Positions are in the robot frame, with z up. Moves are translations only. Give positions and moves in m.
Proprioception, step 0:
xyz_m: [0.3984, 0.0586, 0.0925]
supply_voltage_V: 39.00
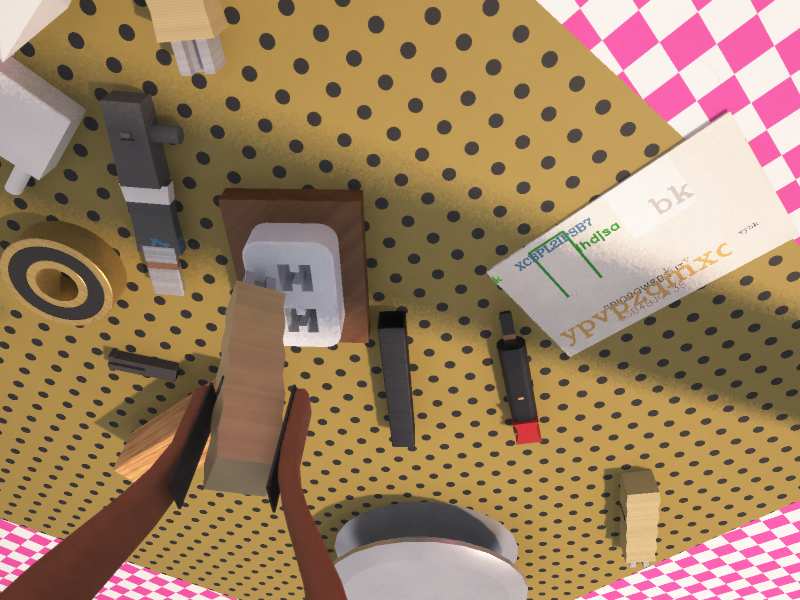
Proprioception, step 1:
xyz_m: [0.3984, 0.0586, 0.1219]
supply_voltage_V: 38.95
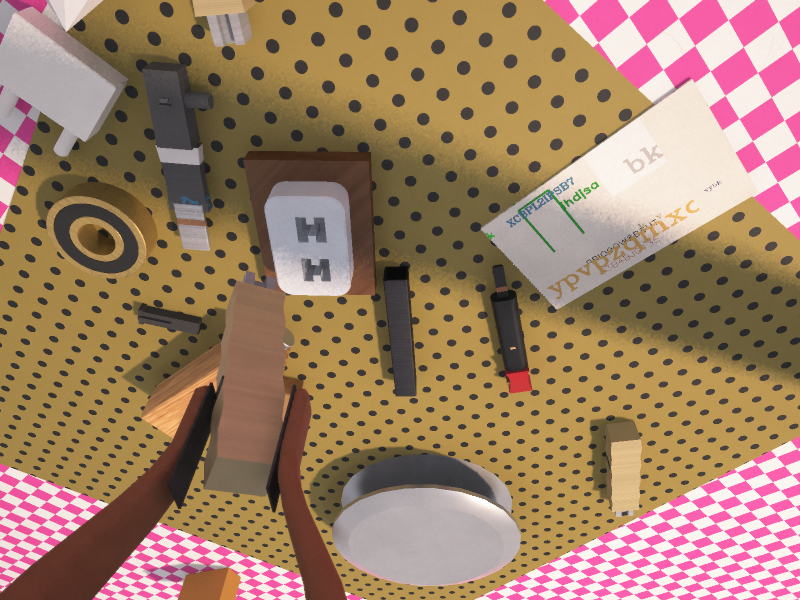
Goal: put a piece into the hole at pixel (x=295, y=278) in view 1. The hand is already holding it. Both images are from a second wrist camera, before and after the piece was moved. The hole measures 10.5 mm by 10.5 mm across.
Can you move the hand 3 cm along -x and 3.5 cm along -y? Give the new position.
[0.3684, 0.0236, 0.1219]
